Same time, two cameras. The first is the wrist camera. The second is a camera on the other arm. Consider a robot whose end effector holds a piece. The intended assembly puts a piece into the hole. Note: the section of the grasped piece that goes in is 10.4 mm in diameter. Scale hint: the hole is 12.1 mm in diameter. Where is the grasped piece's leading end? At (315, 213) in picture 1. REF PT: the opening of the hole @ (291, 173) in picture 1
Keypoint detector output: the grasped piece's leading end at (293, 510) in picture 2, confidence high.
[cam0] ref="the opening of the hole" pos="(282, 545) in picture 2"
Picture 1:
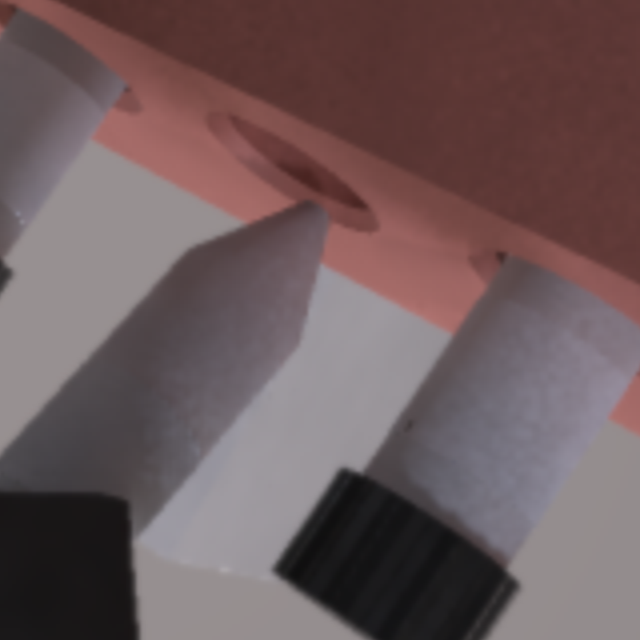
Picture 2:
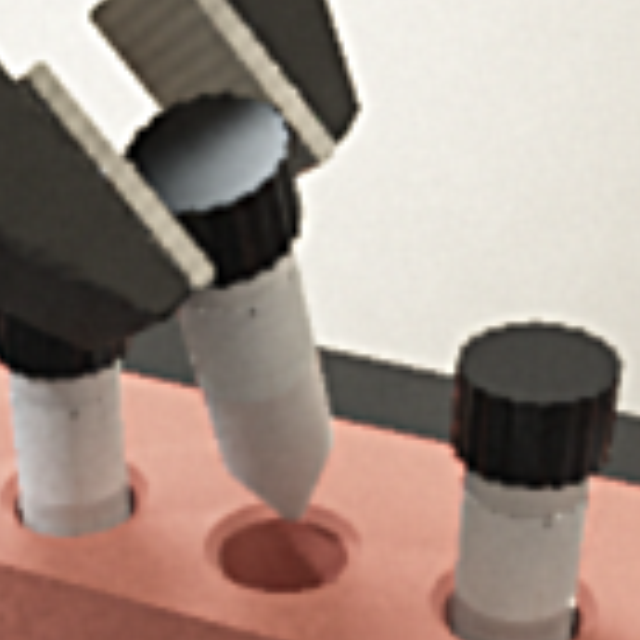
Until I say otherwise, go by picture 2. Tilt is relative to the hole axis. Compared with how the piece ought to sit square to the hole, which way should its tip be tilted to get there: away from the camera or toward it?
Toward it

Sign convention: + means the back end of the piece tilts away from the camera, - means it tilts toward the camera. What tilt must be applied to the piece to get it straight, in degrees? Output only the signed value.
+16

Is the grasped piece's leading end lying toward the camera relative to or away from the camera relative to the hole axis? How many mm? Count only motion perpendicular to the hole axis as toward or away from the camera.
4.8 mm away

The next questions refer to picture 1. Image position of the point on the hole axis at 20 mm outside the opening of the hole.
(130, 406)

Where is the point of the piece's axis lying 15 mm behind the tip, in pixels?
(191, 356)

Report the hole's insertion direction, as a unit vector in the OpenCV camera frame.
[0.57, -0.81, 0.08]

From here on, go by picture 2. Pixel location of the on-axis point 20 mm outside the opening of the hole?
(283, 352)

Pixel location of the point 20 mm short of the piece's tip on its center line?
(256, 362)

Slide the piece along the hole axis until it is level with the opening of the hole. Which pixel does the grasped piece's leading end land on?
(293, 515)

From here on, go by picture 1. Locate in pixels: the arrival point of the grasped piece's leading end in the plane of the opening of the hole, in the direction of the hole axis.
(320, 207)
